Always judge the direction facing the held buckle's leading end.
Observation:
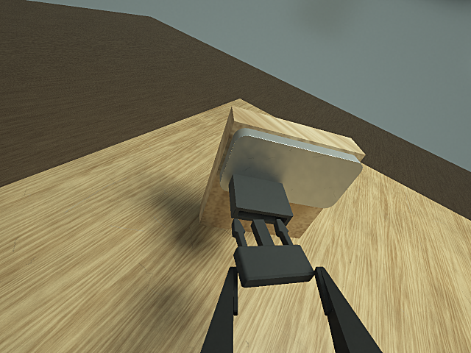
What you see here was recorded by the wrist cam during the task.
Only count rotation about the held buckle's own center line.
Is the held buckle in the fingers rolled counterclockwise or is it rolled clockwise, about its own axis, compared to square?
counterclockwise
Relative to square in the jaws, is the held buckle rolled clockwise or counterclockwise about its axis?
counterclockwise
